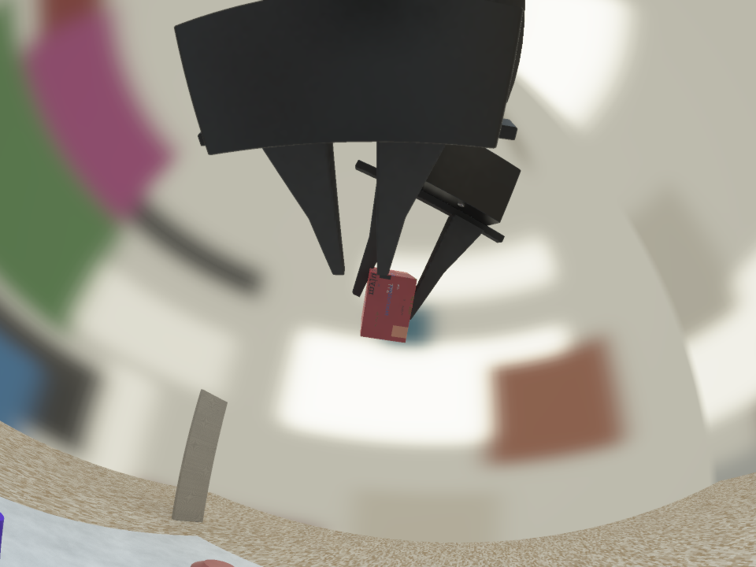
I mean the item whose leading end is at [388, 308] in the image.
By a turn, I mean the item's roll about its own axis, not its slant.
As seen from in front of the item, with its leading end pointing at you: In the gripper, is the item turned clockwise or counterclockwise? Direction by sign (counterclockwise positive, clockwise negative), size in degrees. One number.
17
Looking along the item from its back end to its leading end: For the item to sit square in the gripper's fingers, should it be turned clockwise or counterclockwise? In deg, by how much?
counterclockwise, 17°
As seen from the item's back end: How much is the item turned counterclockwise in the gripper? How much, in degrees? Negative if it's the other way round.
-17
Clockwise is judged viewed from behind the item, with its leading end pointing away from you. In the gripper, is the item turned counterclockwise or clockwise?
clockwise
